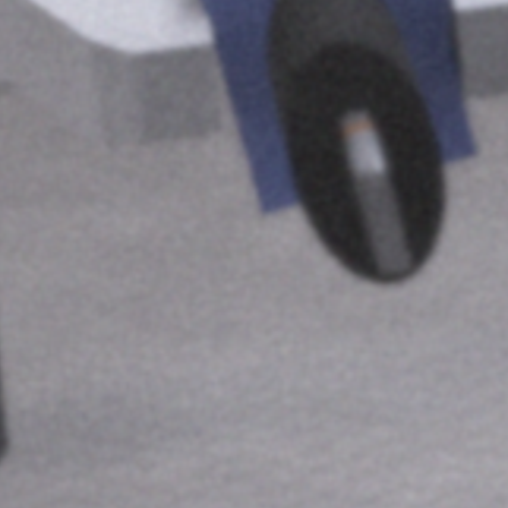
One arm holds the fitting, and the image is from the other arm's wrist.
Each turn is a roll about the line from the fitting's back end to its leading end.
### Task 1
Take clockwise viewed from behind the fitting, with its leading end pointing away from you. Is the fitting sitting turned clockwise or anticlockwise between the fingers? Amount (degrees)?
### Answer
8° clockwise
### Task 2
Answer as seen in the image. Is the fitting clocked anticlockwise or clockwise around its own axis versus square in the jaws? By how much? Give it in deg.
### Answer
8° anticlockwise
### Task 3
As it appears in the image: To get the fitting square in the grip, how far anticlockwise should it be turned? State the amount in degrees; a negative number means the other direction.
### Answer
-8
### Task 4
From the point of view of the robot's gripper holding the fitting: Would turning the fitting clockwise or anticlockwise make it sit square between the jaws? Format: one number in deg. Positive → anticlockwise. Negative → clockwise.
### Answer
+8
